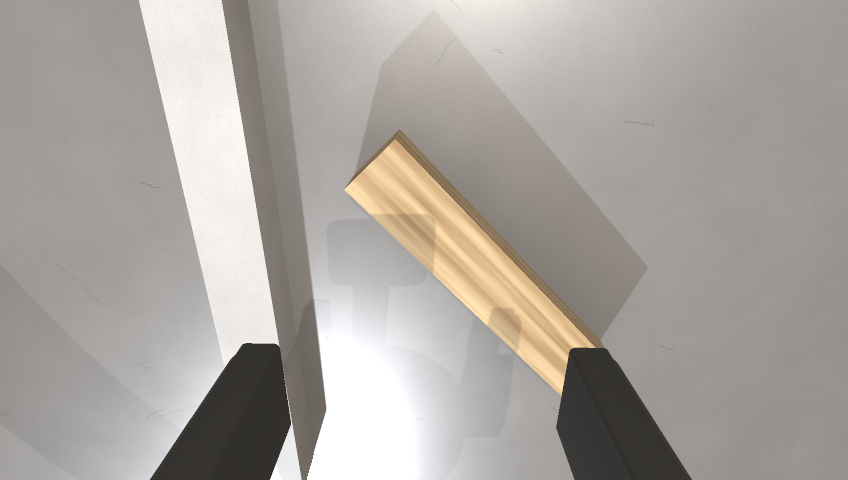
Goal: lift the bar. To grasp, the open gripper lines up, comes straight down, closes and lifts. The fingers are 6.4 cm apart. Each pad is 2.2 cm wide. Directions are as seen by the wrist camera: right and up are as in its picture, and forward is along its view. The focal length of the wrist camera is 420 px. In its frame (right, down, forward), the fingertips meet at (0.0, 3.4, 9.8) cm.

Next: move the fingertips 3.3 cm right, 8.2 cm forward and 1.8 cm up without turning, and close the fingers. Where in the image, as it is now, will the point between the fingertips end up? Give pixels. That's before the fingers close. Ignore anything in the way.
(499, 279)

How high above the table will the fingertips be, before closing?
0.6 cm

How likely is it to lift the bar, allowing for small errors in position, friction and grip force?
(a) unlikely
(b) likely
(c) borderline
b

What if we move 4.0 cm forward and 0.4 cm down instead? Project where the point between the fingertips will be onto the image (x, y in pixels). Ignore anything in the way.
(423, 357)

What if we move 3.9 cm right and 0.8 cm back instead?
(605, 401)
